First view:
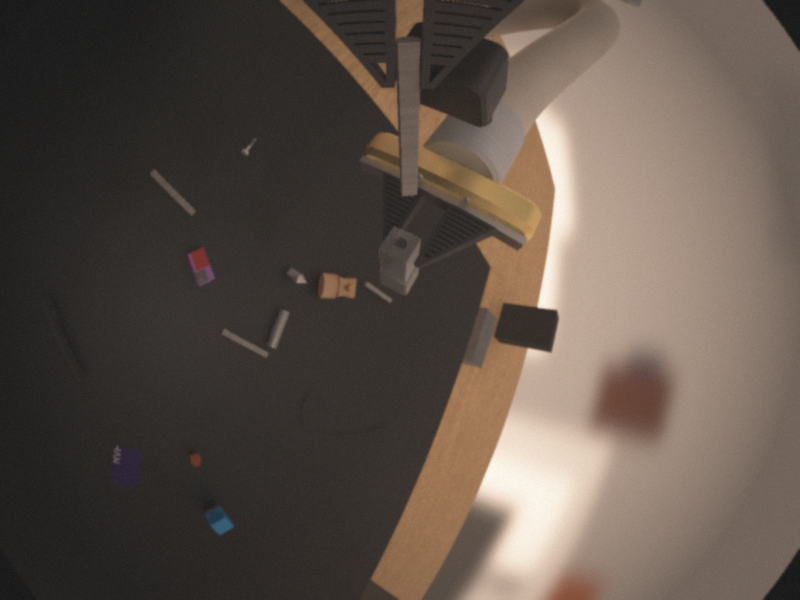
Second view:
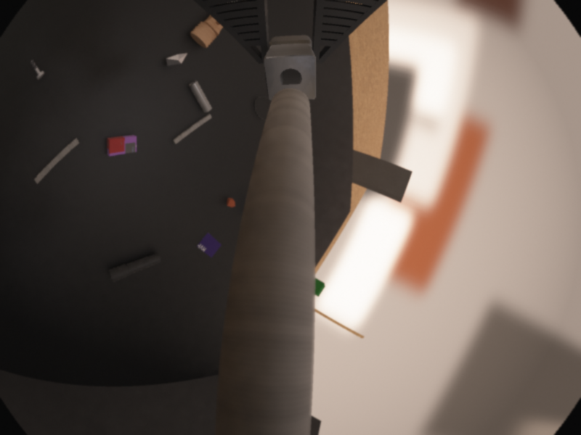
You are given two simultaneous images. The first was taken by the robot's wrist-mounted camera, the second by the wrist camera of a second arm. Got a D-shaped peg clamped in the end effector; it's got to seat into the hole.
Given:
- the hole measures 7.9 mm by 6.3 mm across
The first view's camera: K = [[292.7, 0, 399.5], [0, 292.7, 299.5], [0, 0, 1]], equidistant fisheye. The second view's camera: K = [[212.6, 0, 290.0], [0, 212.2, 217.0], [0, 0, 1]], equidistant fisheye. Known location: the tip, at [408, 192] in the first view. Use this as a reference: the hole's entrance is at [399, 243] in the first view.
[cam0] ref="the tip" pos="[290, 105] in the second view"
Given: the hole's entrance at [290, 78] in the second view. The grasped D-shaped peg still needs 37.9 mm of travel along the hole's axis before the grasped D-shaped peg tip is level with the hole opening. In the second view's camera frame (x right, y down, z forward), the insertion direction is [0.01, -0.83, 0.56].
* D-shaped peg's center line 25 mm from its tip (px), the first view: [408, 150]
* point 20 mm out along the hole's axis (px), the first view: [400, 224]
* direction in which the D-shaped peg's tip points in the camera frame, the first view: [0.02, 0.33, 0.94]
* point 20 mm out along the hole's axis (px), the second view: [290, 100]
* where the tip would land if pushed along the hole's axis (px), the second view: [291, 60]
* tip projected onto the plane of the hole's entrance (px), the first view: [406, 234]
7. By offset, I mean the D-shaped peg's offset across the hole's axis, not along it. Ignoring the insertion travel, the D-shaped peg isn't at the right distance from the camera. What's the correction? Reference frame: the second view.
Move it farther from the camera.
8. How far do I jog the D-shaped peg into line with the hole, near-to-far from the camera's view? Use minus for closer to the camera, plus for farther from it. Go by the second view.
+7.0 mm
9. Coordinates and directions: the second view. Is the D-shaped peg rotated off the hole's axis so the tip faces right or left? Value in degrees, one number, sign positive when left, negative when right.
-2
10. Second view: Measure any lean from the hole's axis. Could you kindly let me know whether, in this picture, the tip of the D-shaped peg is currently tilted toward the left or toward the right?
The tip is tilted toward the right.
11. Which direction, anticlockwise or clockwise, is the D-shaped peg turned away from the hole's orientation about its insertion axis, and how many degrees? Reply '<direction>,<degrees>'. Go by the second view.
anticlockwise,34
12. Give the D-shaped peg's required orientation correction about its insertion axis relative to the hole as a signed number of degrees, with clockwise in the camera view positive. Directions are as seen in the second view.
34°
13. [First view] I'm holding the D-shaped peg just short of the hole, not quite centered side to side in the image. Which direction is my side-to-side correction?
Leftward.
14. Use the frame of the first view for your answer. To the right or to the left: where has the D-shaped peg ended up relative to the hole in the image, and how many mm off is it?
To the right, 3.6 mm
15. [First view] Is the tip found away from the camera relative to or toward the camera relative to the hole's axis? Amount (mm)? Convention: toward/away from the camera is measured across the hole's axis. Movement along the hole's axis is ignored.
5.9 mm away
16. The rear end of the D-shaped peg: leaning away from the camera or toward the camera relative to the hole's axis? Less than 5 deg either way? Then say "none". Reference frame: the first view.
none
